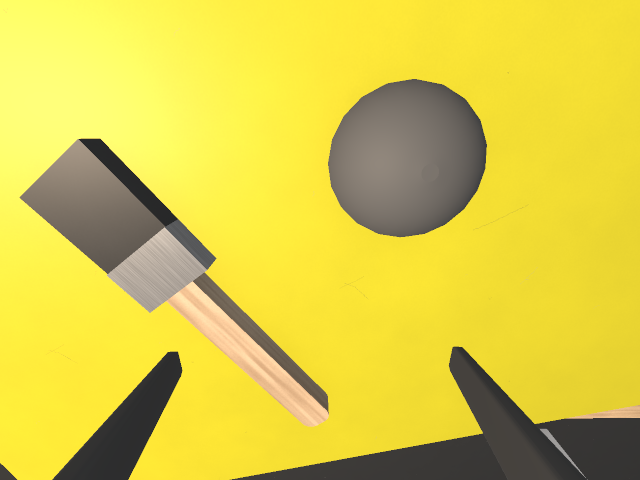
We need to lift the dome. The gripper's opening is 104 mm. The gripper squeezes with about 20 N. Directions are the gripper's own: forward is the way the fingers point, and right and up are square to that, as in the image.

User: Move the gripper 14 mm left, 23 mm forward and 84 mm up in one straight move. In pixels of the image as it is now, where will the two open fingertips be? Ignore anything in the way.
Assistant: [125, 124] and [420, 123]

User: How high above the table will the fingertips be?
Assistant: 22 mm

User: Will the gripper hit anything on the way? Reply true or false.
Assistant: true

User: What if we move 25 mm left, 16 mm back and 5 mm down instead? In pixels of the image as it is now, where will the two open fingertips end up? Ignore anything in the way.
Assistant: [86, 411] and [397, 404]

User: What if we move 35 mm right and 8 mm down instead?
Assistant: [272, 374] and [533, 370]
